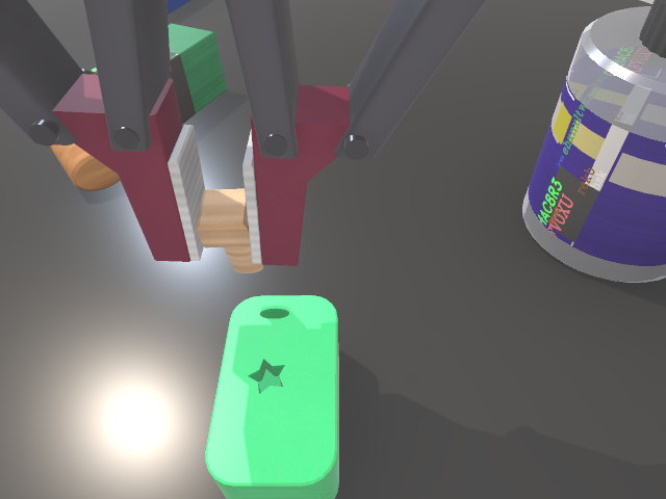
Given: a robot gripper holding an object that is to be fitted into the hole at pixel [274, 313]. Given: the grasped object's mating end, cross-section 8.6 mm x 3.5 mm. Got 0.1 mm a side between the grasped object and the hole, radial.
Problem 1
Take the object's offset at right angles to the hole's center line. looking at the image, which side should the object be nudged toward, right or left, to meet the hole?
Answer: right
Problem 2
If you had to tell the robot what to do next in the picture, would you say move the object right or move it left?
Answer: I'd say move it right.
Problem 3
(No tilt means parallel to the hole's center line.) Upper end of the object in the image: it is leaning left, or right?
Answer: left
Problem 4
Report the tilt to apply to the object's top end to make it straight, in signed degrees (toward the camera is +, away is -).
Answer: -10°
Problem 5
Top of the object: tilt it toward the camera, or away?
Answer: Away
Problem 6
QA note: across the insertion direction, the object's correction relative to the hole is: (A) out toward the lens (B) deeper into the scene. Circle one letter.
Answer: A
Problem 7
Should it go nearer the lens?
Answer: Yes
